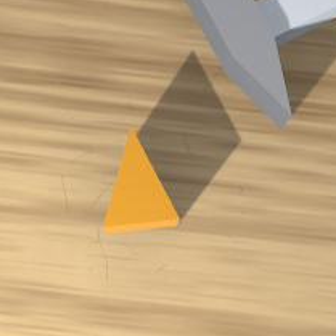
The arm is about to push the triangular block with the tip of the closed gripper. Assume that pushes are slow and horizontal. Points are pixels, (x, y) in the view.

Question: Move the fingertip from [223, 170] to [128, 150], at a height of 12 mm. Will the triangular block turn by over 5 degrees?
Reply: Yes.

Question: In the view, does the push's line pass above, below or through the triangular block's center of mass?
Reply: Above it

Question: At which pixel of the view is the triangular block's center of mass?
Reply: [138, 195]

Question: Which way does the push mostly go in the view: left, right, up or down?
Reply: left
